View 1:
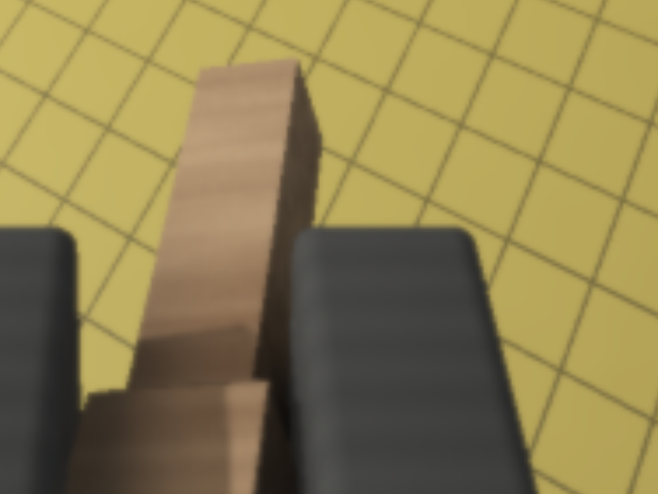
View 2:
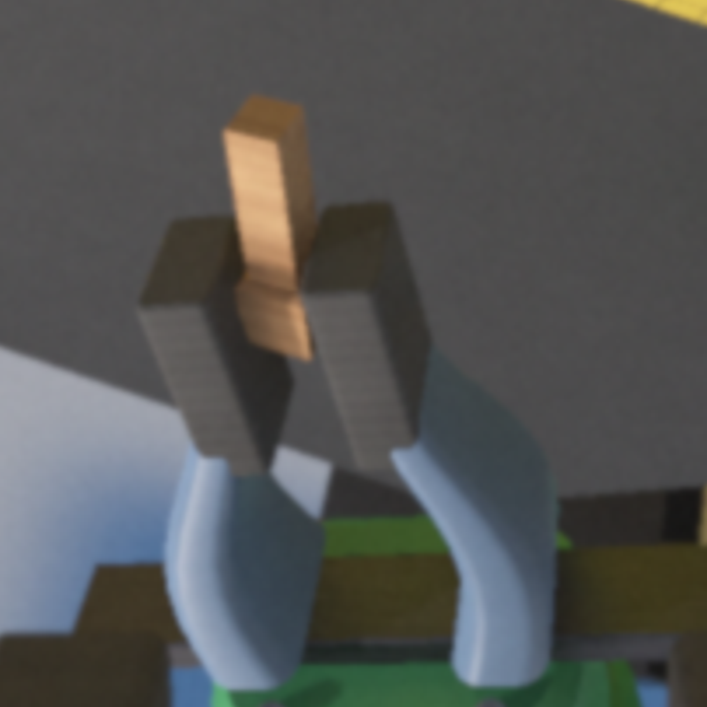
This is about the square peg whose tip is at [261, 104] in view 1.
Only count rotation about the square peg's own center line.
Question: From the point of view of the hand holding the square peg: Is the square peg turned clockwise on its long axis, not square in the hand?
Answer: No

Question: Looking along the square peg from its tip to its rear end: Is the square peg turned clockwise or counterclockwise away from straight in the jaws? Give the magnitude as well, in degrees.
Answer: Clockwise, 16.1°

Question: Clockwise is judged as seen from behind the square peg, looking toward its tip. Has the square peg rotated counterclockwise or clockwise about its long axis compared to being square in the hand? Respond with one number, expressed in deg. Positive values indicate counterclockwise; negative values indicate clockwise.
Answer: 16.1

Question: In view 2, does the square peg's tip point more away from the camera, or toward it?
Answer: Toward

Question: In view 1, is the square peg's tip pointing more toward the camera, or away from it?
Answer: Away
